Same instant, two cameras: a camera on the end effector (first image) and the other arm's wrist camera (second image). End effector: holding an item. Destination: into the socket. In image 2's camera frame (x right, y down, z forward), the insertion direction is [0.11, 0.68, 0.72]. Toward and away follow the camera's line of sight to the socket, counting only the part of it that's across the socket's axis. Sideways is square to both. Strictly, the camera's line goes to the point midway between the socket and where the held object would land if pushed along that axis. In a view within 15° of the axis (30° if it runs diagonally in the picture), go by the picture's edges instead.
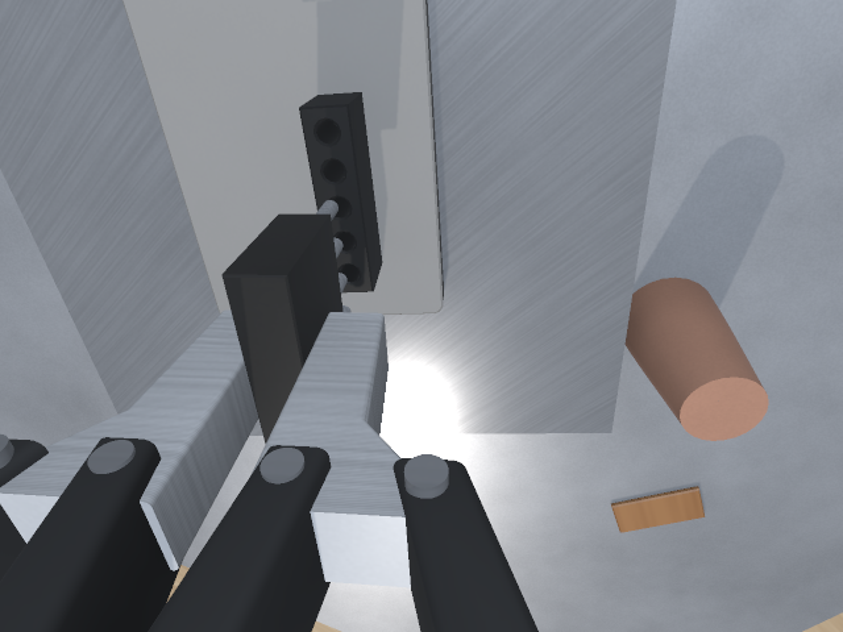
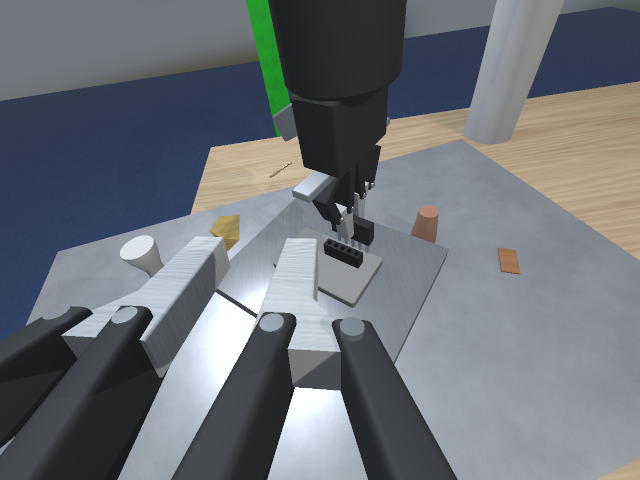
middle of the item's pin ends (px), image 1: (340, 279)
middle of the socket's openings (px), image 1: (339, 208)
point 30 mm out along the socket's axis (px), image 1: (304, 268)
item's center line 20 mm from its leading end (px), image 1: (314, 329)
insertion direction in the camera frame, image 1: [0.07, -0.51, 0.86]
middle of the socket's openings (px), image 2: (342, 247)
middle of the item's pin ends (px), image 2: (353, 245)
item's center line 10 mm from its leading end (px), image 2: (352, 239)
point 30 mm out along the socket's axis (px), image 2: (341, 227)
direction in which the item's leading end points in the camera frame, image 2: [0.12, 0.66, 0.74]
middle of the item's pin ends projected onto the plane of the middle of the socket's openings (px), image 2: (353, 252)
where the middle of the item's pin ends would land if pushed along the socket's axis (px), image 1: (348, 260)
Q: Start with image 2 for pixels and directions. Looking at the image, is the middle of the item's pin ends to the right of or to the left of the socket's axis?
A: right
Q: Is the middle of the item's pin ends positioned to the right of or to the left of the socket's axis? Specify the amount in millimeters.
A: 10.6 mm right
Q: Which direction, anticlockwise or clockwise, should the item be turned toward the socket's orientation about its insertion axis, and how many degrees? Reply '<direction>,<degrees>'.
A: anticlockwise,2
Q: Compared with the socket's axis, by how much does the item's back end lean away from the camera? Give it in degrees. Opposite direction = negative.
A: -2
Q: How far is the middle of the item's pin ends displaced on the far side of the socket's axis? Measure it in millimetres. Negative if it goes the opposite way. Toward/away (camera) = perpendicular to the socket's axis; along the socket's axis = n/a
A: -6.5
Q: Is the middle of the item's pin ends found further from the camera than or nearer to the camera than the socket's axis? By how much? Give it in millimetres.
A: 6.5 mm nearer
